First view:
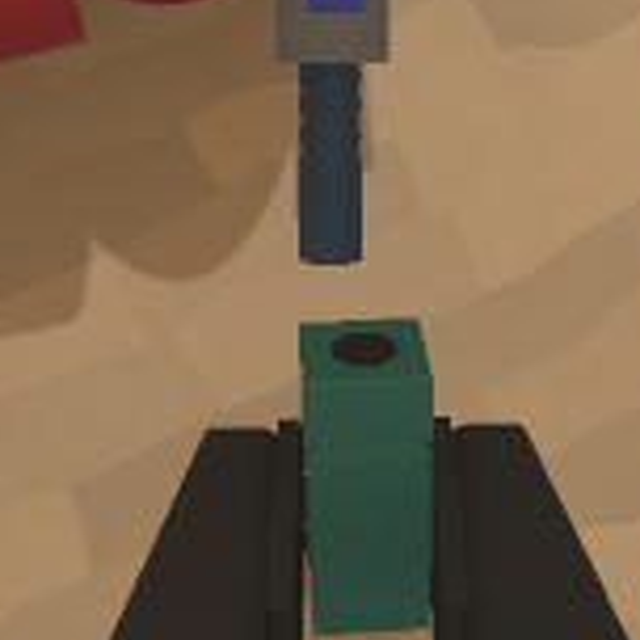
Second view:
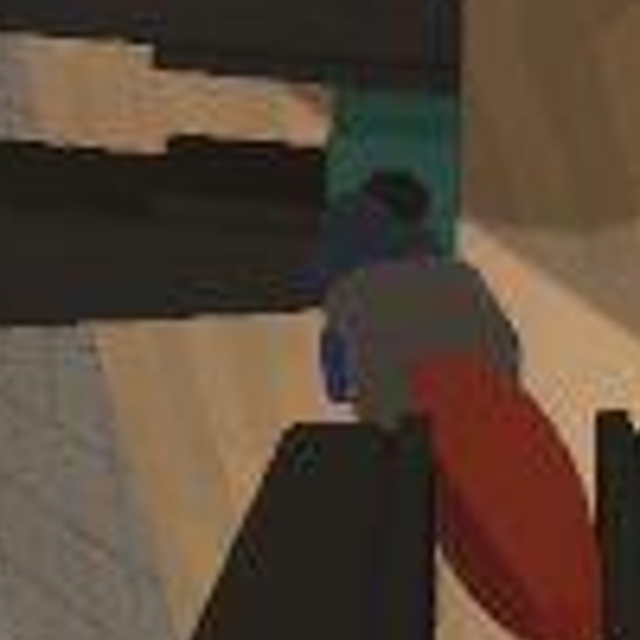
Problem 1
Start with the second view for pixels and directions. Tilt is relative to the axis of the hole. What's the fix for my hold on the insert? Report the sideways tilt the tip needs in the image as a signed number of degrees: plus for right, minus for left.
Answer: 16.6°

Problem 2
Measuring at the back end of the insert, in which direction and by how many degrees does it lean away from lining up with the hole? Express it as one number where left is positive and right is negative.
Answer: -16.6°

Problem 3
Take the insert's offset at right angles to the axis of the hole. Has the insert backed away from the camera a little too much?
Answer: No

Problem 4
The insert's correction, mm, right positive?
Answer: 3.2 mm

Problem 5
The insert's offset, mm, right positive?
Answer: -3.2 mm

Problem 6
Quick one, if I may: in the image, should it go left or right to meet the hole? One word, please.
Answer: right
